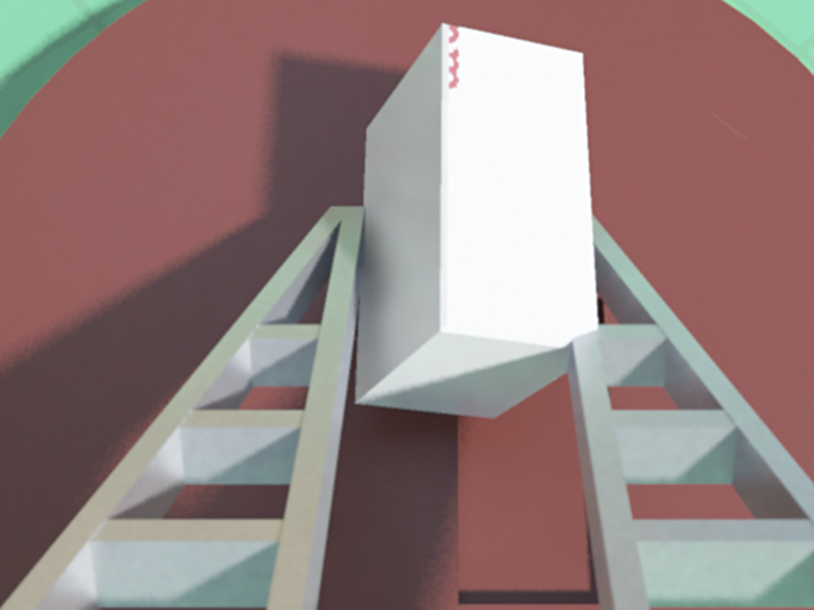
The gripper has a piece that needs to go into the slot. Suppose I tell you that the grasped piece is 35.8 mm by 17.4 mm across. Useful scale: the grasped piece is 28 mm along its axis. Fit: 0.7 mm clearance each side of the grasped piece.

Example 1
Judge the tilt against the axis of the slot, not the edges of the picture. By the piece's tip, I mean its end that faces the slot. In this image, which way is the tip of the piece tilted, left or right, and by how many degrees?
Left, 22 degrees

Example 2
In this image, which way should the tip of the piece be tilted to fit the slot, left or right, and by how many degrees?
Right, 22 degrees

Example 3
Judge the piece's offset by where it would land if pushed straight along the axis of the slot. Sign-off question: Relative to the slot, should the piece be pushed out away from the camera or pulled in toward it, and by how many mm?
In toward the camera, 18.9 mm

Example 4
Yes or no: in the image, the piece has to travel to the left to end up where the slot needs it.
No

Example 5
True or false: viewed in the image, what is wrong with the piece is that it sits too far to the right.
False

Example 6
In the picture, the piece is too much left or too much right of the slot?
Too much left
